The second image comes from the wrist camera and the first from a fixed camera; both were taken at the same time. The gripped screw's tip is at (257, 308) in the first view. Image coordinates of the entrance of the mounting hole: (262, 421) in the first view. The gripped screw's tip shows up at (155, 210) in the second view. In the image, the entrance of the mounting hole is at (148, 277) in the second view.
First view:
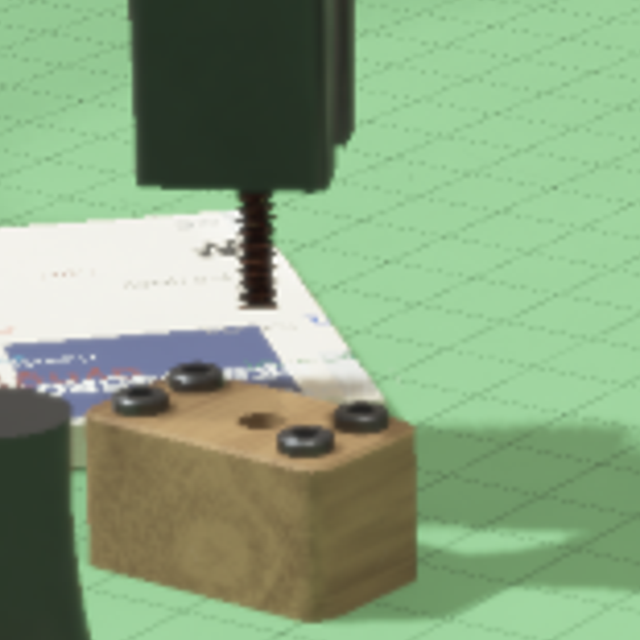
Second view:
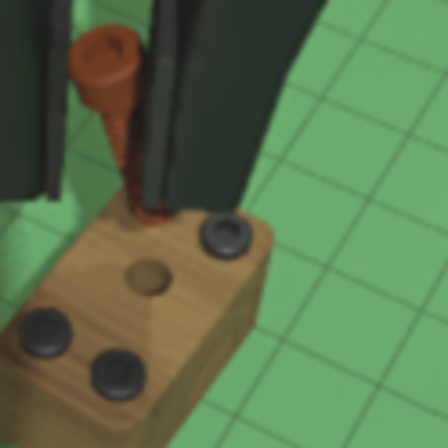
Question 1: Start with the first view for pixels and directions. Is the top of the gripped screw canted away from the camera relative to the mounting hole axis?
yes
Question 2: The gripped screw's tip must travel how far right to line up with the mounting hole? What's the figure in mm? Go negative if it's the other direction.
0.3
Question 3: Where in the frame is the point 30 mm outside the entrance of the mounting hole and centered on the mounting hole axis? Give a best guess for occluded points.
(258, 167)
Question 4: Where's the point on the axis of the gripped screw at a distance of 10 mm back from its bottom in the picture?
(256, 220)
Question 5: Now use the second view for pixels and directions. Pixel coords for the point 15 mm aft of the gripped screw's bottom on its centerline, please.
(128, 126)
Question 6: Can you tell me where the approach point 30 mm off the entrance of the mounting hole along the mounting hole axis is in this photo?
(168, 108)
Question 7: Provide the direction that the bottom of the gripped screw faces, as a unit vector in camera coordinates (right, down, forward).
[0.29, 0.51, 0.81]
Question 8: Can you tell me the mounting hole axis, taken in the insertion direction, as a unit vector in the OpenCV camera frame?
[0.03, 0.55, 0.83]
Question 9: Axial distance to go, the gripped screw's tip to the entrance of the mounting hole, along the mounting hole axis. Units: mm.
13.4 mm
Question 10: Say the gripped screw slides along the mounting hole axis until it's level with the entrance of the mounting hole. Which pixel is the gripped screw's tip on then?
(147, 279)
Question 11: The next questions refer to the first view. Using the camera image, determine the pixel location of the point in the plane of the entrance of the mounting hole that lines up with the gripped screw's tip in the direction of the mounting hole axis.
(259, 420)
